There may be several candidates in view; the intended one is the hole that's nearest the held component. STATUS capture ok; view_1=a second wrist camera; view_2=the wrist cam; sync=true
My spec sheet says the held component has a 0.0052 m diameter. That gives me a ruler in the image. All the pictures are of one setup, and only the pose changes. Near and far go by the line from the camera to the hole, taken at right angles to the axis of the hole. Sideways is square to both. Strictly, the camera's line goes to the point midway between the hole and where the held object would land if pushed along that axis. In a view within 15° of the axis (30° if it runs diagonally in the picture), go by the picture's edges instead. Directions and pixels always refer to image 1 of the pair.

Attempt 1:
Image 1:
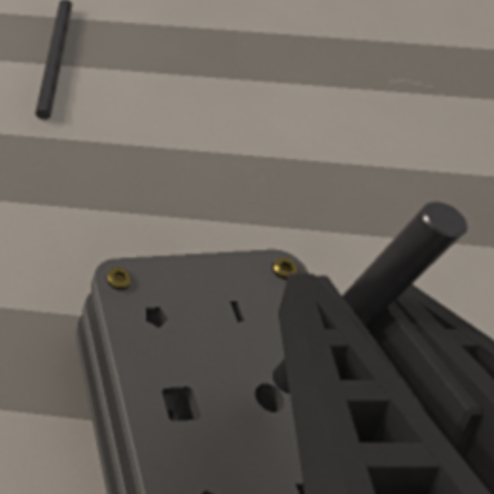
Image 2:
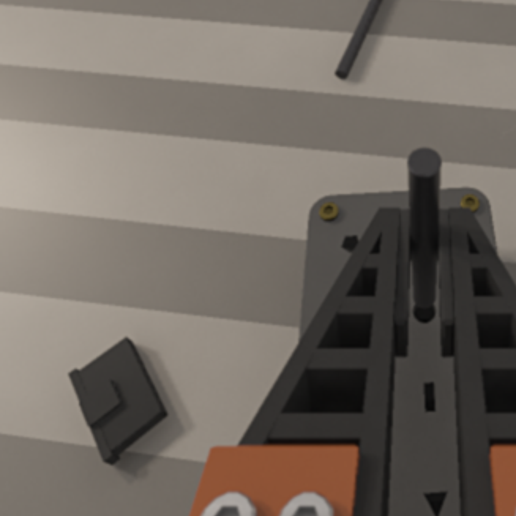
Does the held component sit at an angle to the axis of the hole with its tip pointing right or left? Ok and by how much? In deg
0 degrees
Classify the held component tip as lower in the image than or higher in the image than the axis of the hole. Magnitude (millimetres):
0.0 mm
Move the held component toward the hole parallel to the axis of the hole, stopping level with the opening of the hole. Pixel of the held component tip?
(269, 397)

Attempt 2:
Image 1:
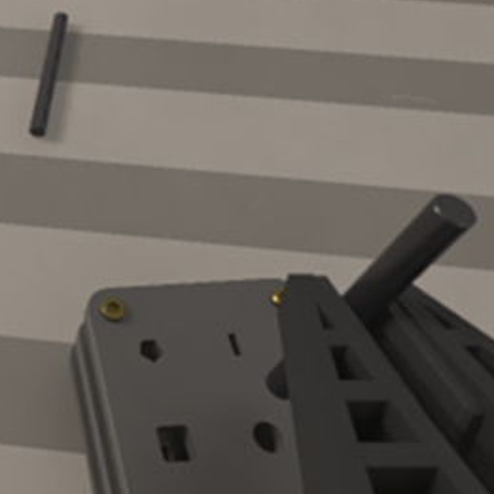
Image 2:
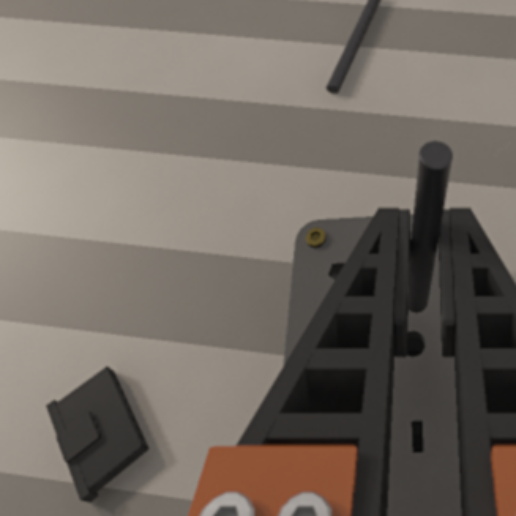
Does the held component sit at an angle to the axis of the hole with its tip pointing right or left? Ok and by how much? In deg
Left, 4 degrees
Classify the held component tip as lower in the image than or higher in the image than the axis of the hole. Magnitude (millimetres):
Higher, 5.9 mm
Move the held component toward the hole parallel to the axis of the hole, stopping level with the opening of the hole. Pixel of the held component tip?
(262, 403)

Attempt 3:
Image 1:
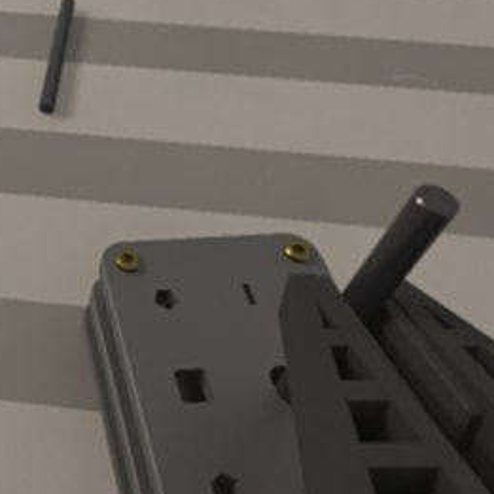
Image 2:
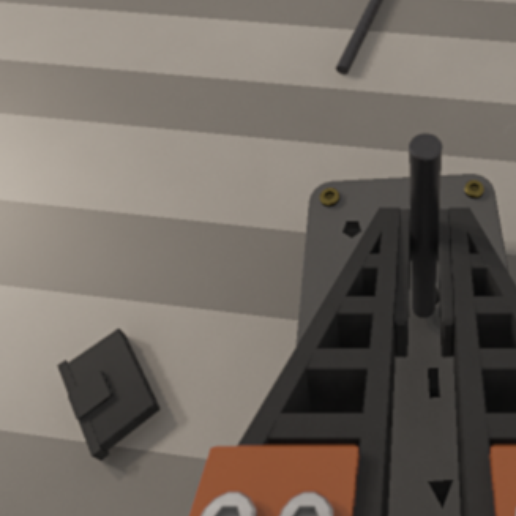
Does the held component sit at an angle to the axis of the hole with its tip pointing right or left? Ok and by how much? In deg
Right, 2 degrees
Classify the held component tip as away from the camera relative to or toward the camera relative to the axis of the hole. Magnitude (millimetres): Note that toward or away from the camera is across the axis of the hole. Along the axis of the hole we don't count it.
Toward, 2.9 mm
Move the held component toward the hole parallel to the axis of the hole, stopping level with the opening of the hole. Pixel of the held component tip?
(286, 397)
